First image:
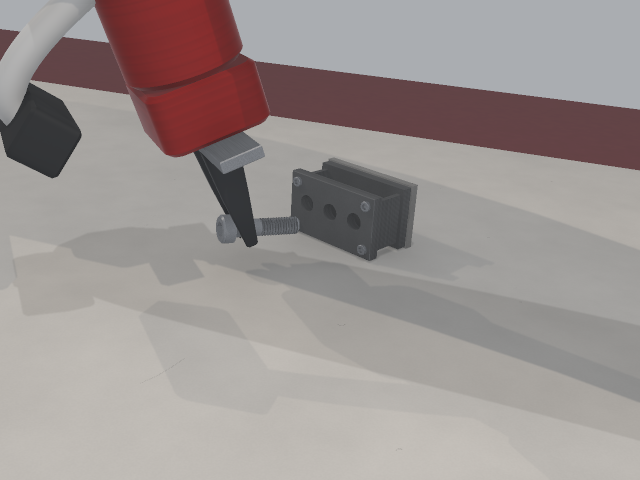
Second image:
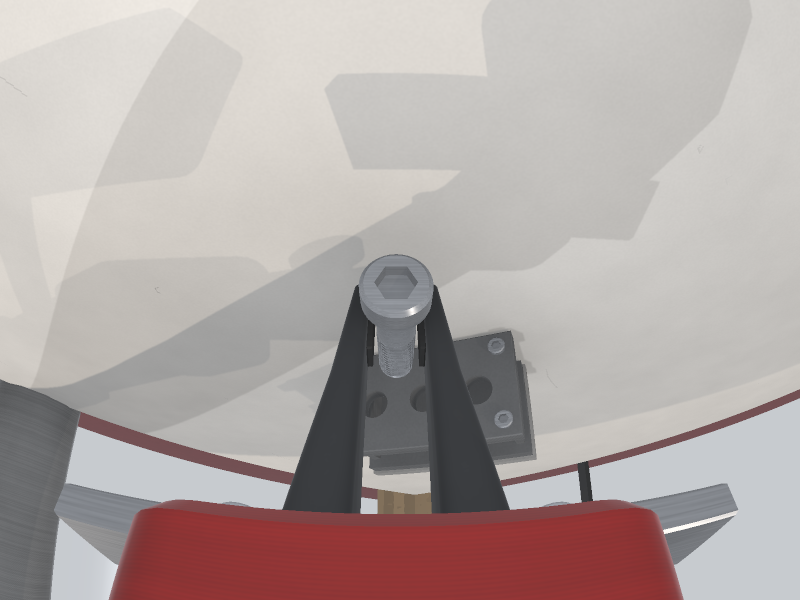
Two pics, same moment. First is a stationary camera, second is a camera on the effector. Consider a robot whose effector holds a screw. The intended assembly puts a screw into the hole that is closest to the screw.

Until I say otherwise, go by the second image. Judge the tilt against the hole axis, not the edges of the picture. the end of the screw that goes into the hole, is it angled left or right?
left
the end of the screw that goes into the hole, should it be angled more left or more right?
right
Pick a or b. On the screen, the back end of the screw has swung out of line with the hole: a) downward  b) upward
a
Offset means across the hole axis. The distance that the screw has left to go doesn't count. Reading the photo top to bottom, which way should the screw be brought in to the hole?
Toward the bottom
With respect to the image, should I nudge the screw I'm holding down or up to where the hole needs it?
down
